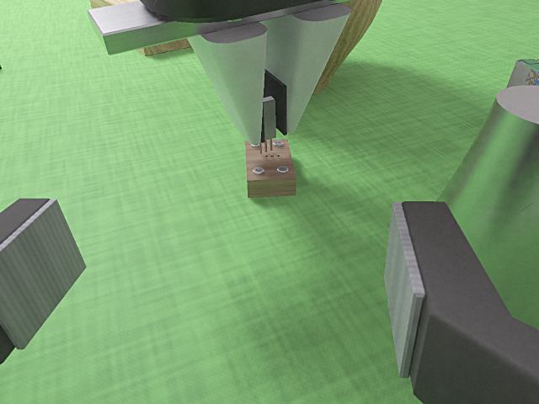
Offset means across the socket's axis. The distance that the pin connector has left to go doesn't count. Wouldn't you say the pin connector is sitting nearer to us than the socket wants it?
No
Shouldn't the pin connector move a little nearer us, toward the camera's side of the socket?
Yes
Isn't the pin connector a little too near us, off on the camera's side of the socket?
No
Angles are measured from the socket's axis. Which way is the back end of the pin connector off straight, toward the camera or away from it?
Toward the camera, by 5°.
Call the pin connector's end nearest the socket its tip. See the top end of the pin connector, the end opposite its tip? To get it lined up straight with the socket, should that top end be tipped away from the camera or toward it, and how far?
Away from the camera, 5 degrees.
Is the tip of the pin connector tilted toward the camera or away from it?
away
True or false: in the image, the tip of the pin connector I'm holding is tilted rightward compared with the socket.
True
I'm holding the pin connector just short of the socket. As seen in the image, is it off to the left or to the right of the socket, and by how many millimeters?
To the left, 2.8 mm
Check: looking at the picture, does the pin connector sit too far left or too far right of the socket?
Too far left
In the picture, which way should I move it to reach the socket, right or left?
right
